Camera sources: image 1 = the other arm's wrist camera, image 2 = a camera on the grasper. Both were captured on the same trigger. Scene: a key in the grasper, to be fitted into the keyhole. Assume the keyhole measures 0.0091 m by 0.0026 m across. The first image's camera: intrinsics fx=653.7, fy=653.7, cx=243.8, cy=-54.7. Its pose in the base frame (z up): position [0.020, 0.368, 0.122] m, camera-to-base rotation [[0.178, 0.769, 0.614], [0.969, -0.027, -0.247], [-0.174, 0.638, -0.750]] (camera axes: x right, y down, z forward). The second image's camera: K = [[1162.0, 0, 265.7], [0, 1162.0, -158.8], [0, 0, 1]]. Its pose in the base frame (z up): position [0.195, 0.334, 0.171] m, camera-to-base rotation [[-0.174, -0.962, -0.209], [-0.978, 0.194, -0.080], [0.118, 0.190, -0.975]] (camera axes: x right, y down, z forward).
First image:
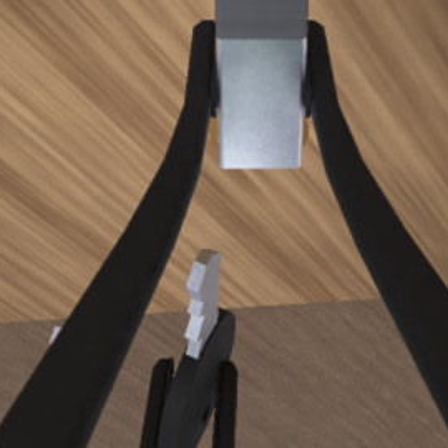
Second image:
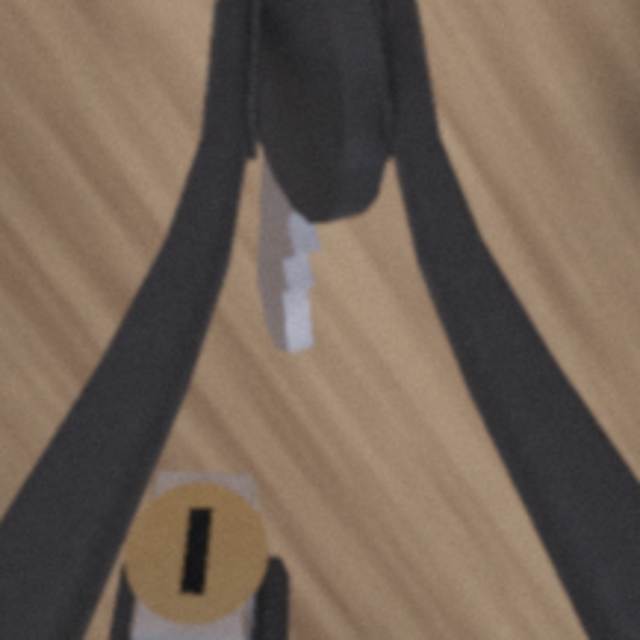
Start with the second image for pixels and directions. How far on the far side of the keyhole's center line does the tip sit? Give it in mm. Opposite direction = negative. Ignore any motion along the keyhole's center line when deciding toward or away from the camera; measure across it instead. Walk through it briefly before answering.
The second image: tip at [282, 334], keyhole at [196, 549]
The first image: tip at [203, 257], keyhole at [258, 127]
Let g be the gap along the axis, d the offset away from the second image's camera, and s the offset to the right in the second image
s ≈ 9.2 mm
In the second image it looks 16.4 mm out along the axis: 0.52 g + 0.85 d - 0.05 s = 16.4
In the first image it looks 21.4 mm out along the axis: 0.77 g - 0.64 d - 0.05 s = 21.4
Solving: g = 29.7 mm, d = 1.6 mm
Final answer: 1.6

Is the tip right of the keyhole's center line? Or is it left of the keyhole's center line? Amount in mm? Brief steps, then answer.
Tip at [282, 334], keyhole at [196, 549]
Gap along the axis ≈ 29.7 mm
Pushed straight in, it lands at [283, 529]
Its miss has a component of 87.7 px right
Scale that way ≈ 9.59 px/mm
Offset = 87.7 / 9.59 = 9.1 mm
Final answer: 9.1 mm right

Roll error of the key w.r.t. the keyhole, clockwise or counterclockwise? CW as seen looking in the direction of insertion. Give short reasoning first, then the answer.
Across its tip, its midline runs from [271, 337] to [294, 330]
Matched to the keyhole, that would run from [270, 333] to [295, 334]
So it's rolled about 23° counterclockwise
Final answer: counterclockwise

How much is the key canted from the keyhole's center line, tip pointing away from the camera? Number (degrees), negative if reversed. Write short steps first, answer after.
Tip at [282, 334]
30 mm back along its center line: [298, 81]
If it were straight, that would be at [281, 78]
The difference has a component of 3.4 px towards the camera
At about 7.89 px/mm, that's 3.4 / 7.89 = 0.4 mm
Its back end leans asin(0.4 / 30) = 1° that way, so its tip points away from the camera
Final answer: 1

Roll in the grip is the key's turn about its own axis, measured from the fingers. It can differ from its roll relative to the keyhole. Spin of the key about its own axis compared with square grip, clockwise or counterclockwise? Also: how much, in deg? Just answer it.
21° counterclockwise

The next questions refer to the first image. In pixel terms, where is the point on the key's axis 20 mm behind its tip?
[201, 337]

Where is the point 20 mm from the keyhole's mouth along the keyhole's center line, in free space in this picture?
[257, 227]

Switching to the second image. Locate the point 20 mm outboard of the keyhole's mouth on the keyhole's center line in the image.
[188, 422]

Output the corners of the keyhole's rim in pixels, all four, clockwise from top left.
[189, 506], [213, 508], [204, 595], [178, 594]

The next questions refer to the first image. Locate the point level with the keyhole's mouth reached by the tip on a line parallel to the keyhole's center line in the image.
[198, 115]

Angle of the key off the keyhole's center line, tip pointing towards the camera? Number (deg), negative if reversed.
0

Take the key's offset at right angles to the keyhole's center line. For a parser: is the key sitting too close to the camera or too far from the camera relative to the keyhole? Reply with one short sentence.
It is too far from the camera.

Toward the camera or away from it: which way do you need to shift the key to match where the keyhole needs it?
Toward
